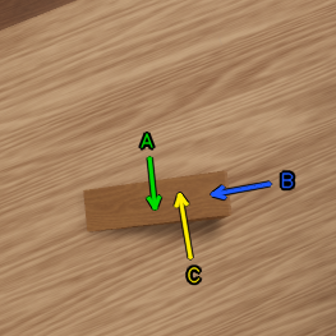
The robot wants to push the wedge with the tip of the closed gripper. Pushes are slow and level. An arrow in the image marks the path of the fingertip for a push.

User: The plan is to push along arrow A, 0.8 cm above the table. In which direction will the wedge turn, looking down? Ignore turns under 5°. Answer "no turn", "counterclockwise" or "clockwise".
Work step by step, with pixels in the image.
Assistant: The push goes from (149, 158) to (155, 207).
In the image, it goes mostly down.
The center of mass is at (173, 201).
The push's line passes left of the center of mass.
Pushing down, left of the center of mass, turns it counterclockwise.
Answer: counterclockwise
